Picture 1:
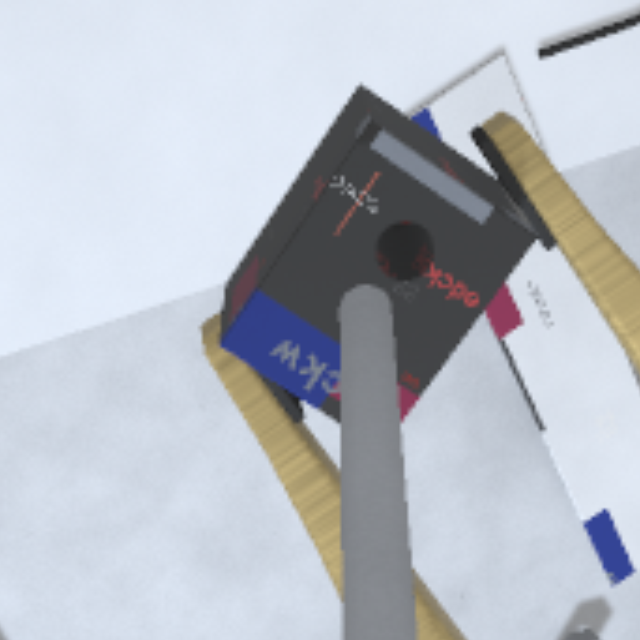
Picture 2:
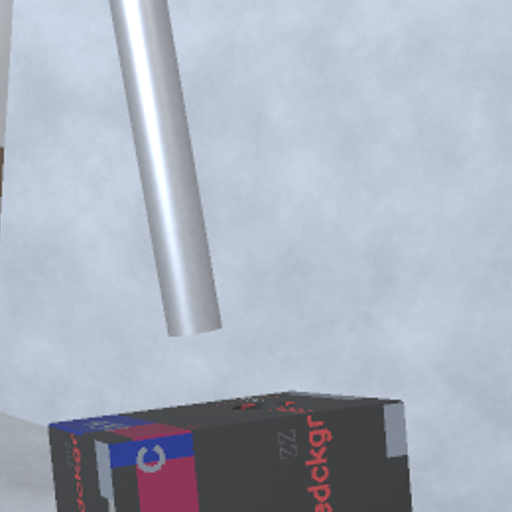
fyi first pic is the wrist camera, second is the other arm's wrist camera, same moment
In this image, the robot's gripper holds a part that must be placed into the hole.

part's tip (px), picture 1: [365, 309]
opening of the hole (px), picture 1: [405, 251]
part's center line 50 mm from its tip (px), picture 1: [373, 488]
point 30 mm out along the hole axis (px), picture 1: [421, 311]
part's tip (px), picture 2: [195, 331]
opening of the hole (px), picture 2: [263, 405]
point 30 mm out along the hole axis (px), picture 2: [240, 144]
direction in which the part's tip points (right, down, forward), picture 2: [0.18, 0.97, 0.14]
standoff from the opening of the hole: 0.93 cm
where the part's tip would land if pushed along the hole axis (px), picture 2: [202, 412]
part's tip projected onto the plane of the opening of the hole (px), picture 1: [362, 291]
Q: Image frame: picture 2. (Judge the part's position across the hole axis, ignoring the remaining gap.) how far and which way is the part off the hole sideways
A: 7.0 mm left
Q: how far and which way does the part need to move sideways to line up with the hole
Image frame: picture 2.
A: 7.0 mm right
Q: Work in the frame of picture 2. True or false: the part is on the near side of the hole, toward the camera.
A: True
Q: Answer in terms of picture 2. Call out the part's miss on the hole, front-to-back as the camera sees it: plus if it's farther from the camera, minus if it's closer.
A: -1.5 mm
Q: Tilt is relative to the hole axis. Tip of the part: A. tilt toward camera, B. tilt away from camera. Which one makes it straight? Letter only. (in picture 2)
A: A
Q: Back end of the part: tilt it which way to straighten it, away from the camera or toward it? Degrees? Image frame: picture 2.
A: Away from the camera, 4°
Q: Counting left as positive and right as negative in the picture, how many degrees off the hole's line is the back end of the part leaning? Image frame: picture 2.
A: 4°
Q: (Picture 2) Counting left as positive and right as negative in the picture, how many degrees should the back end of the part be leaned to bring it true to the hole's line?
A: -4°
